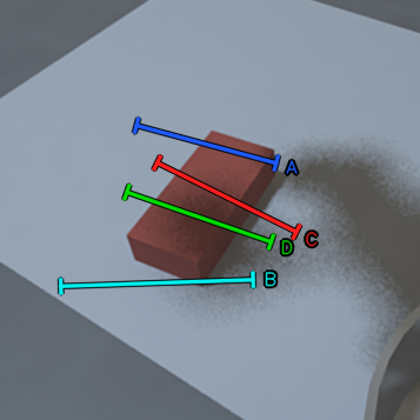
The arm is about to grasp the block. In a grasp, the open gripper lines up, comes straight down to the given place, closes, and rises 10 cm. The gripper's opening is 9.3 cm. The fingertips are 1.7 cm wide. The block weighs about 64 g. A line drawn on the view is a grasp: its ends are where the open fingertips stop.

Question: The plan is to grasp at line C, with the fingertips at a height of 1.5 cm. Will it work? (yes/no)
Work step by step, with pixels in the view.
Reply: Open fingertips: (157, 162) and (296, 231)
Way in: clear.
The fingers overlap it by 0.6 cm from their tips.
Width at the pads: 4.1 cm
Once gripped, the pads press on it head-on.
Weight: about 64 g
Center of mass: (207, 202), 0.6 cm horizontally from the middle of where it's gripped
The pads can hold that.
Answer: yes
